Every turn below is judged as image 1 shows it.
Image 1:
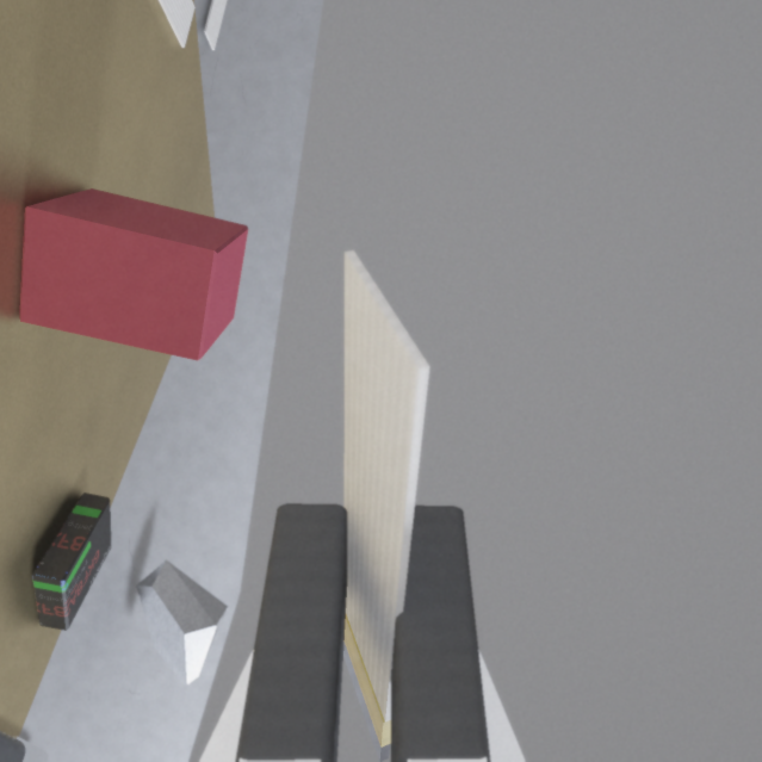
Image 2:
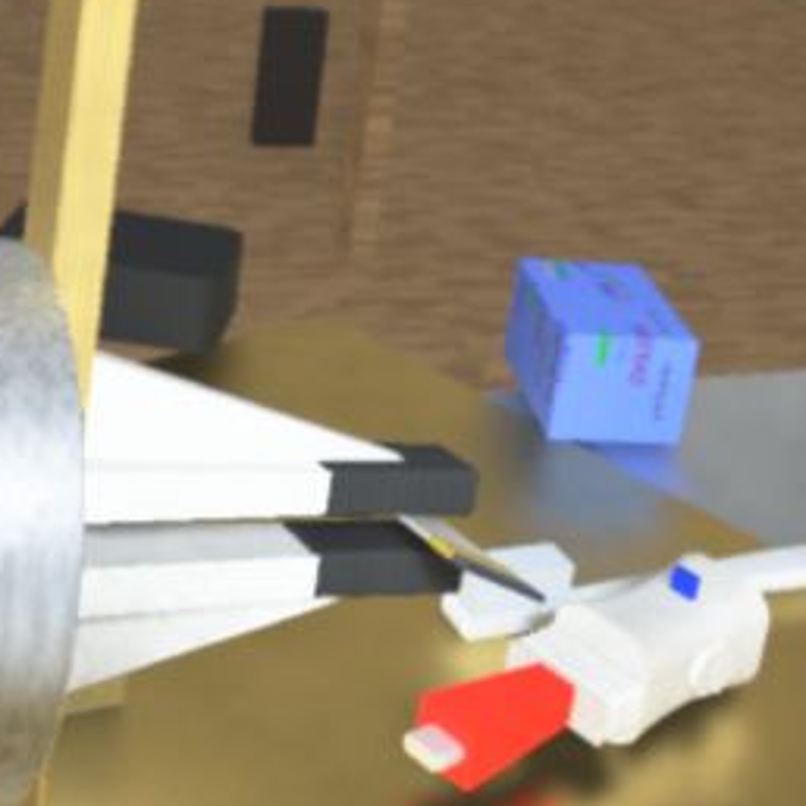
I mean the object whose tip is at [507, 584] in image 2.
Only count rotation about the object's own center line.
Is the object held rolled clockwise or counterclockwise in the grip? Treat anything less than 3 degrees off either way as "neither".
Counterclockwise

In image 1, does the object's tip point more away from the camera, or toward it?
Away
